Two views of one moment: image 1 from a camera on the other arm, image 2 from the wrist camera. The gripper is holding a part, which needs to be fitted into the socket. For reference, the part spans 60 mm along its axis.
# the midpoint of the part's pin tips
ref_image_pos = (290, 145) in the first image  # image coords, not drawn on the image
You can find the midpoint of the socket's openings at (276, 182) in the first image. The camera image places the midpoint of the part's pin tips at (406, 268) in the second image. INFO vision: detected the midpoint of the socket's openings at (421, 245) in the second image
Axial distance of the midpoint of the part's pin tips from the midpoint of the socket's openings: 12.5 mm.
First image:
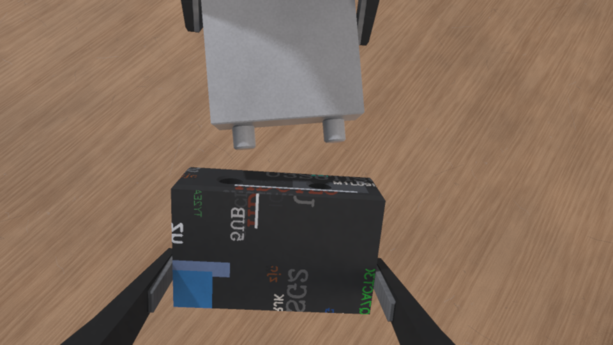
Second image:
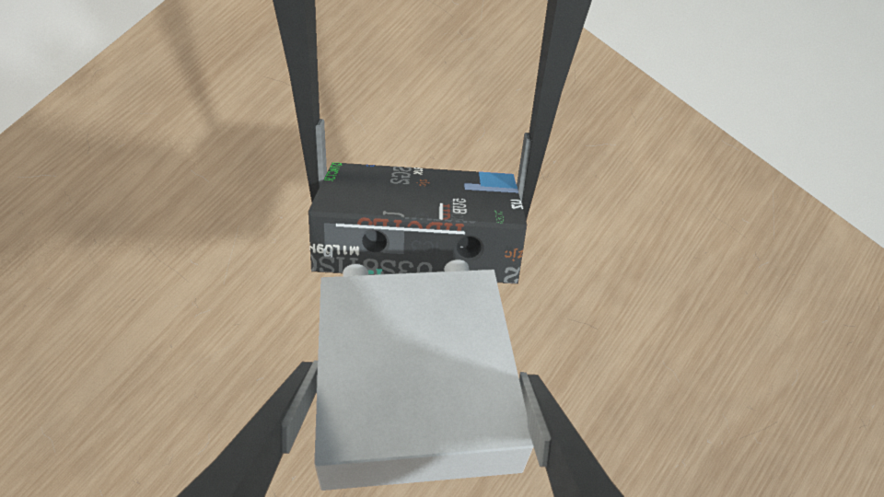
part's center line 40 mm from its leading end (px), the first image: (280, 24)
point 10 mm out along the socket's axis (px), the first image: (277, 152)
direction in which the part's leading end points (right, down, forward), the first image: [0.08, 1.00, -0.02]
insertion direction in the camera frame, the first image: [-0.07, 0.96, 0.28]
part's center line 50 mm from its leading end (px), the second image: (421, 428)
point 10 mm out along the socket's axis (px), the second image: (420, 261)
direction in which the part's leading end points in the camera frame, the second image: [-0.11, -0.73, 0.67]
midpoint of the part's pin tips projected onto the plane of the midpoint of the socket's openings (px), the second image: (408, 248)
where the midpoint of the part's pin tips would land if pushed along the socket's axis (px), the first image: (287, 181)

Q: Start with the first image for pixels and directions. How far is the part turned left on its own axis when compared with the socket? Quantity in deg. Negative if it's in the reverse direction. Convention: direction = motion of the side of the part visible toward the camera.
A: -1

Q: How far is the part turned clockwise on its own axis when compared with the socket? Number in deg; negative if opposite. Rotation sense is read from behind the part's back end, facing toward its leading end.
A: -1

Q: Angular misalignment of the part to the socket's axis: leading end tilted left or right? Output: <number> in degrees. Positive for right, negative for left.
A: 8

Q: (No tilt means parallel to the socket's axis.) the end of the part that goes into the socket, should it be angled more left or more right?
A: left

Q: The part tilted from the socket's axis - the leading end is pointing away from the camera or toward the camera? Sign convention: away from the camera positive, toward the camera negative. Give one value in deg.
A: -18

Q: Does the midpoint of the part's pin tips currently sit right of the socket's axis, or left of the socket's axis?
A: right
